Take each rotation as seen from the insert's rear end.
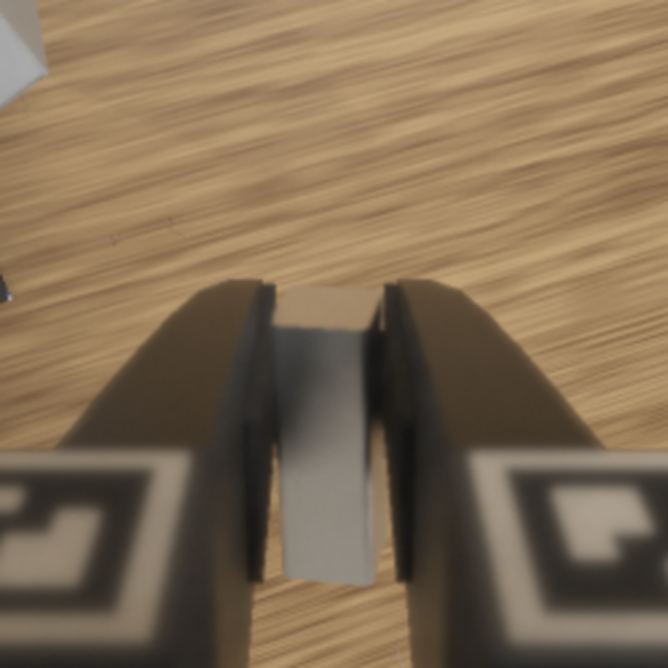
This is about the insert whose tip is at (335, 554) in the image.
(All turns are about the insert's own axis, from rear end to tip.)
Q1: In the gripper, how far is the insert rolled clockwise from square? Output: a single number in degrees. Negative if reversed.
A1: 12
